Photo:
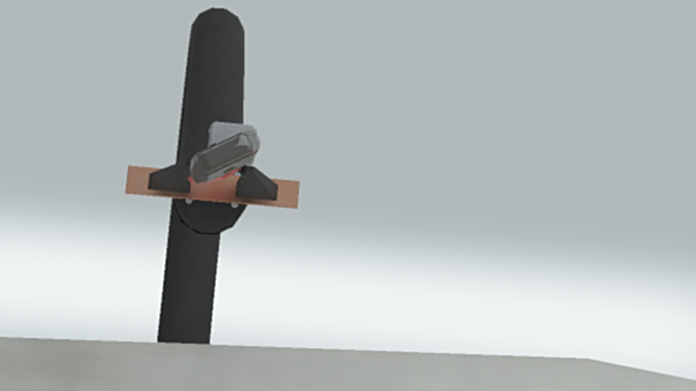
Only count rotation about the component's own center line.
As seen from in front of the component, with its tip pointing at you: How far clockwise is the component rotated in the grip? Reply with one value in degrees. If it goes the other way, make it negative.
-30.8
